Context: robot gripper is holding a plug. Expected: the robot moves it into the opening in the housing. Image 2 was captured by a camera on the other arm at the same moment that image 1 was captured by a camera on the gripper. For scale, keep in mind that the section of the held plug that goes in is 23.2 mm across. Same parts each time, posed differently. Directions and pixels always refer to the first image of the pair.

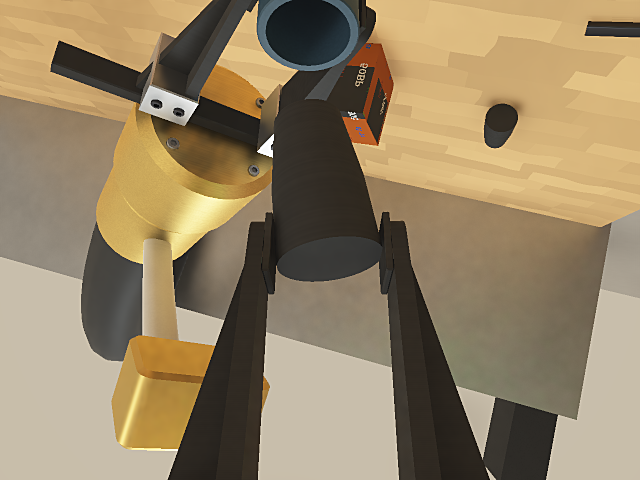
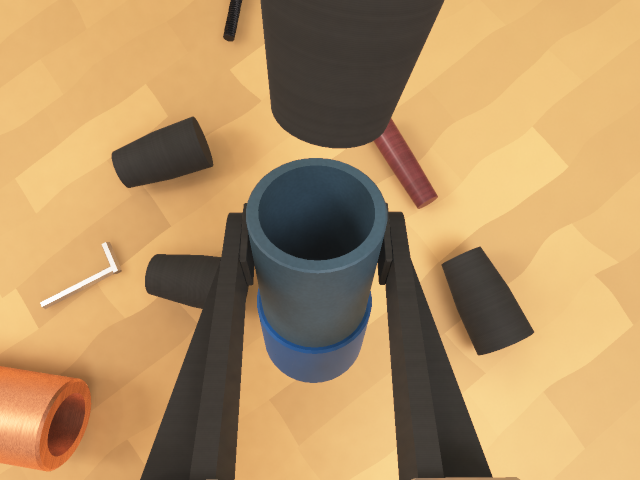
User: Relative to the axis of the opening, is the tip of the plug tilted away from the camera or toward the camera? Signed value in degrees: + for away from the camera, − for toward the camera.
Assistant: 2
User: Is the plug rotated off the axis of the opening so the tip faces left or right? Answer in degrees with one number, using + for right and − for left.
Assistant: -8
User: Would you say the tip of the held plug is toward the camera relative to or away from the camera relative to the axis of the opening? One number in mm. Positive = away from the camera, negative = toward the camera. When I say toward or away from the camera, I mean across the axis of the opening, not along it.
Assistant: 2.6

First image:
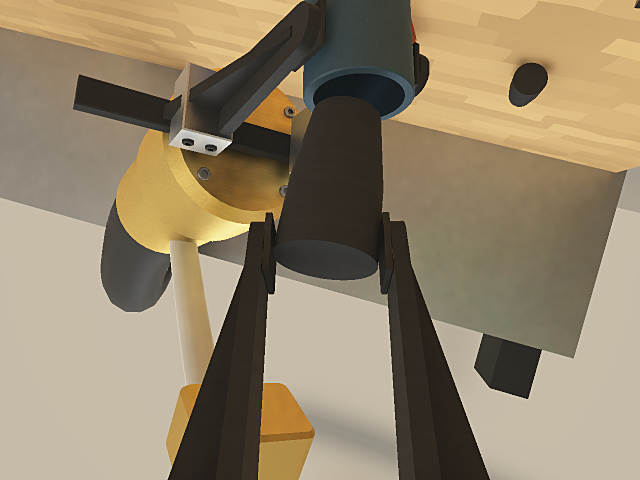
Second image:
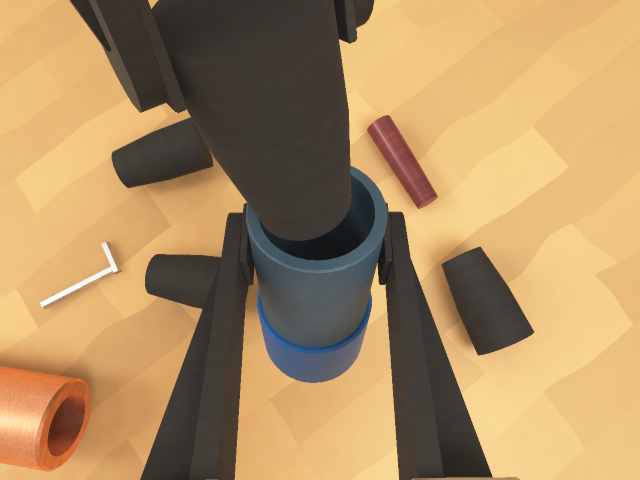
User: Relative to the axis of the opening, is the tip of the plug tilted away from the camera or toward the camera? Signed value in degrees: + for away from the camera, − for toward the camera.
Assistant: 10
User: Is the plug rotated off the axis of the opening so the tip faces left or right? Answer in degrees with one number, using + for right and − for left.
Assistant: 8
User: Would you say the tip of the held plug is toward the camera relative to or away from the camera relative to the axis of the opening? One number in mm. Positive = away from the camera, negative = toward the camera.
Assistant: 0.4

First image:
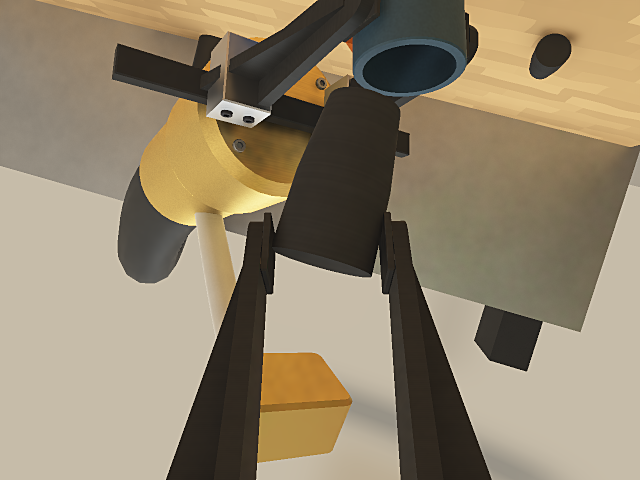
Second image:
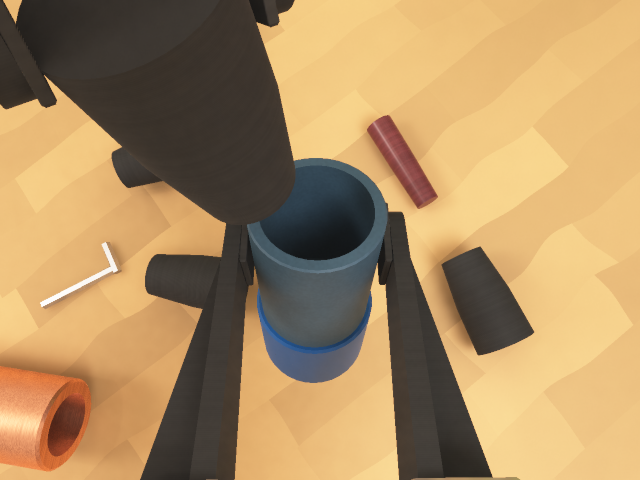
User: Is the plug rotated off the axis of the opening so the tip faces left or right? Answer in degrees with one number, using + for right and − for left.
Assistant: 15
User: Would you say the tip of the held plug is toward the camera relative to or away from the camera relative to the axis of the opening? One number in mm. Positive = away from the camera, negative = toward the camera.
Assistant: -6.6

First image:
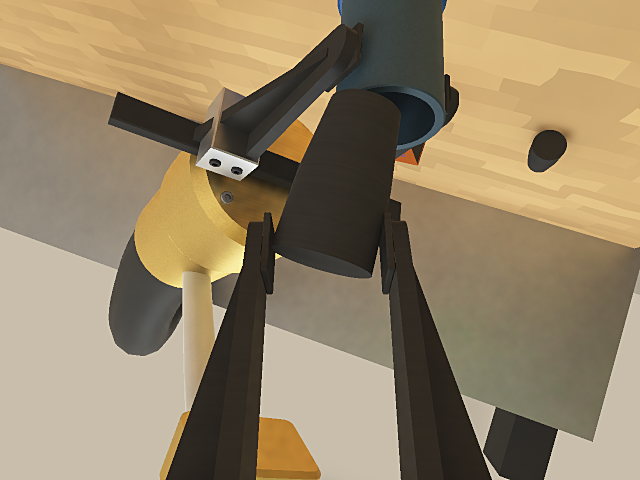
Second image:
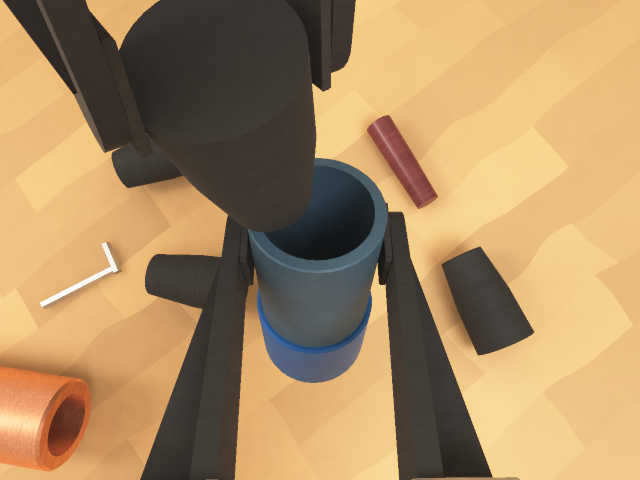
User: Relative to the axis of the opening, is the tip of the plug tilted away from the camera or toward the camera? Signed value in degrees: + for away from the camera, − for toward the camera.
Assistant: -8
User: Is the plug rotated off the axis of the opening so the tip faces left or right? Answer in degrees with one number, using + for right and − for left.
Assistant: 13
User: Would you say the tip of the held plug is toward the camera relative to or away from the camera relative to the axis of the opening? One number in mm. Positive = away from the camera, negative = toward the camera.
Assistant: -8.5

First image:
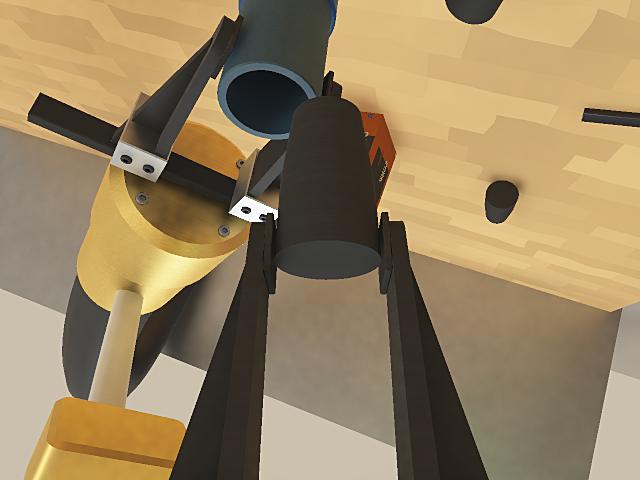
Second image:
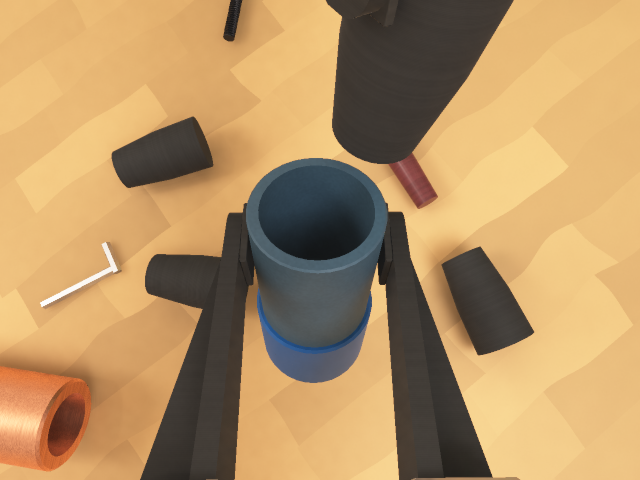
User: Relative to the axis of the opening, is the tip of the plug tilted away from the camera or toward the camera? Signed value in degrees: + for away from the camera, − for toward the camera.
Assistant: -6
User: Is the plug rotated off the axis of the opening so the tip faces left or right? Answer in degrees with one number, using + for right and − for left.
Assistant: -6
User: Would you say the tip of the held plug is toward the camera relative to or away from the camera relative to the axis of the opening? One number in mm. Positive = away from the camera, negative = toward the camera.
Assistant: -8.0
